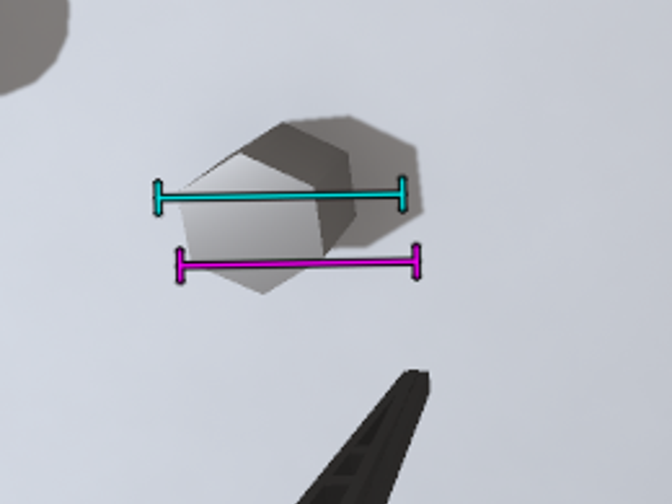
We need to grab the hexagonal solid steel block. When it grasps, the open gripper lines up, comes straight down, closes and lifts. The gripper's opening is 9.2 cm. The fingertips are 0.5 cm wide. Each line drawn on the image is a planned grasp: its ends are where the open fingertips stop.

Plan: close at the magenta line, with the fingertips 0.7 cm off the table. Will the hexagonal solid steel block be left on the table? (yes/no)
yes
